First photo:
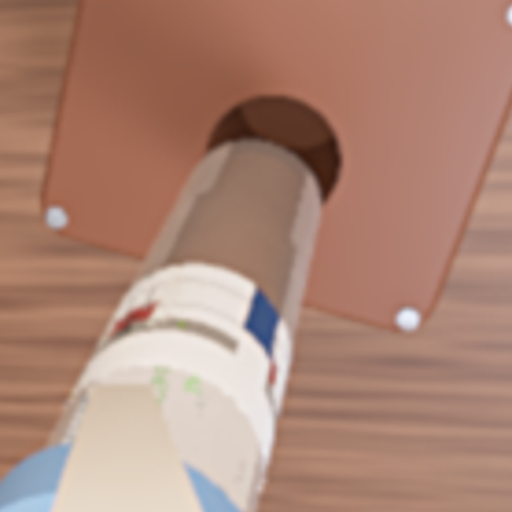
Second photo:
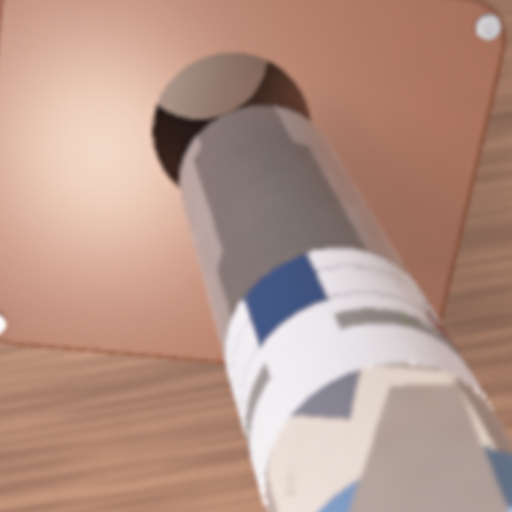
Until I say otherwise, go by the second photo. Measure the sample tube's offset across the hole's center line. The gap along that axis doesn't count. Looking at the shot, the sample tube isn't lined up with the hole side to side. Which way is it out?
Right
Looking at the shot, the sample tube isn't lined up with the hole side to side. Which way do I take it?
Left
